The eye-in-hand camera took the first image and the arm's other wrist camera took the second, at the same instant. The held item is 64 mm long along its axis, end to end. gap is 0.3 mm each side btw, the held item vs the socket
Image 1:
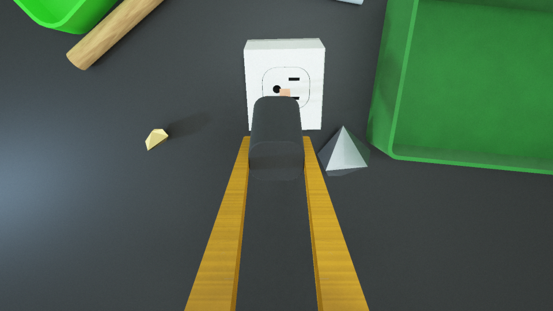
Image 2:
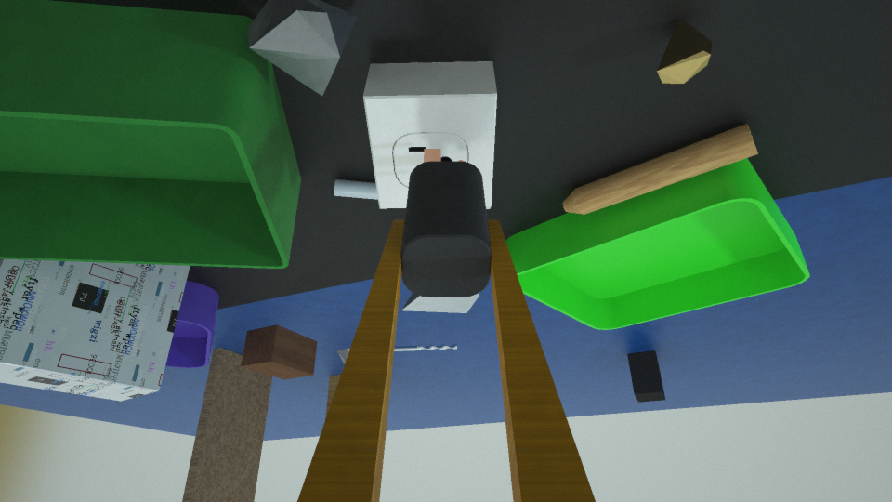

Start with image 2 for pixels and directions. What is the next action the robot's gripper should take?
Swing the held item's tail end 7° further from the camera, pivoting on its leading end. Move the held item 6.1 mm to the left and 4.0 mm further from the camera. Then push it straight in.
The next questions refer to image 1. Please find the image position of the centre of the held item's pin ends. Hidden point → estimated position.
(276, 98)
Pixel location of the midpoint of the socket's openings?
(286, 89)
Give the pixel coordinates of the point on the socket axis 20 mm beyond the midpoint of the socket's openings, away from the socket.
(286, 100)
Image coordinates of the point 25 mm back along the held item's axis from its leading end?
(276, 119)
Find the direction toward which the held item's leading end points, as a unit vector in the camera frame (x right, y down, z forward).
[0.00, -0.61, 0.79]
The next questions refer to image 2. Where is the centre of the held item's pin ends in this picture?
(445, 164)
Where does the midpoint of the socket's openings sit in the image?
(430, 162)
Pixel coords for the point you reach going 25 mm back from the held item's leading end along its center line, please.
(446, 198)
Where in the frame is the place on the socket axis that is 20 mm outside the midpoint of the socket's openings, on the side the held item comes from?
(429, 193)
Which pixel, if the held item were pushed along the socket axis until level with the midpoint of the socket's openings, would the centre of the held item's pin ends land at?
(445, 154)
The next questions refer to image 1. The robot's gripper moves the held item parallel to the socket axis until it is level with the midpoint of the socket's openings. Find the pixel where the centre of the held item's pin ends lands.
(276, 94)
